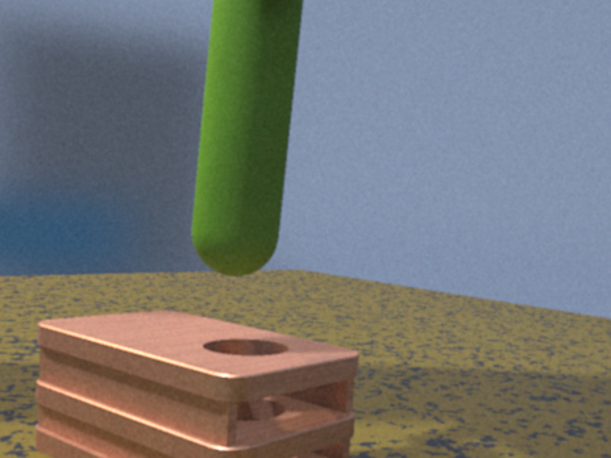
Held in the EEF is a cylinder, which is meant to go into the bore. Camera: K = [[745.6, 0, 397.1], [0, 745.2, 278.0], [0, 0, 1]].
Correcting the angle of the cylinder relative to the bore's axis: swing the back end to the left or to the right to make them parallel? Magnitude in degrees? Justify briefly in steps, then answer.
Tip at [231, 275]
50 mm back along its center line: [248, 101]
If it were straight, that would be at [240, 100]
The difference has a component of 8.3 px to the right
At about 3.6 px/mm, that's 8.3 / 3.6 = 2.3 mm
Its back end leans asin(2.3 / 50) = 3° that way, so its tip points to the left
Answer: Left, 3°

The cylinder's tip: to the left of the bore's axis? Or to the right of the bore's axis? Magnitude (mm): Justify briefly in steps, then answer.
Tip at [231, 275], bore at [246, 347]
Gap along the axis ≈ 20.7 mm
Pushed straight in, it lands at [228, 345]
Its miss has a component of 18.4 px to the left
Scale that way ≈ 3.49 px/mm
Offset = 18.4 / 3.49 = 5.3 mm
Answer: Left, 5.3 mm
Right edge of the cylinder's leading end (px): [240, 276]
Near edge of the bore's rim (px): [246, 355]
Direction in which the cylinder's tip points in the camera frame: [-0.12, 0.99, 0.09]
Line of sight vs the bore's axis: 79°
